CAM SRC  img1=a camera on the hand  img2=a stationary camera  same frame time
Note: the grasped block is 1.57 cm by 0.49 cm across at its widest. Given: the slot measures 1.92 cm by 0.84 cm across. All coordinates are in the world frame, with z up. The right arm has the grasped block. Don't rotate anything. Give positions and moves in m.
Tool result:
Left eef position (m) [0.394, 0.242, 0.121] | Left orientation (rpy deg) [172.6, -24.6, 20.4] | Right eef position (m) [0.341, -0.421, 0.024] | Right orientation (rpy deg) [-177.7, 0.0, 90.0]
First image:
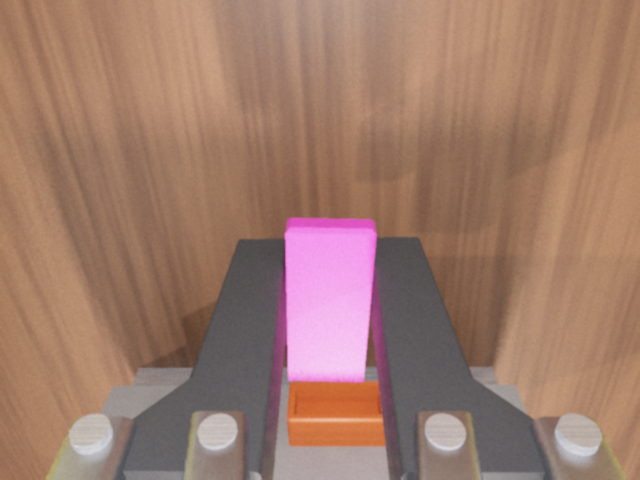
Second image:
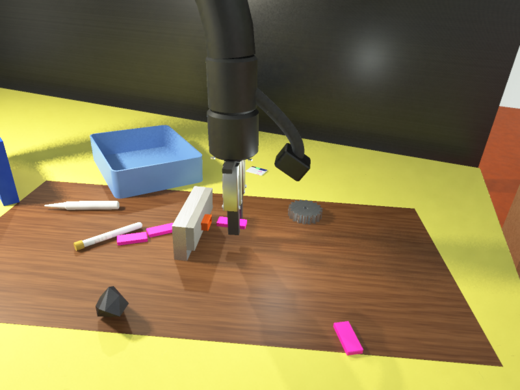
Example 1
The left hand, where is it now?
[0.394, 0.242, 0.121]
